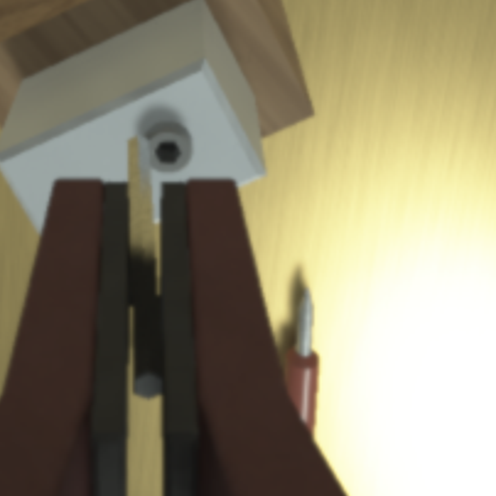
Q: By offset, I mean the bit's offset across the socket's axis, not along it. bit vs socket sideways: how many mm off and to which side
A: 3.8 mm, left
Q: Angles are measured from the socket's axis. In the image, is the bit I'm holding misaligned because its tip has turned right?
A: No
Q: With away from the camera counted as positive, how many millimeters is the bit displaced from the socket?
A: -3.2 mm
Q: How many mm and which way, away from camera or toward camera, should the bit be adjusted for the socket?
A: 3.2 mm away from the camera.
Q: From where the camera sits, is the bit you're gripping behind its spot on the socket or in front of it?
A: In front
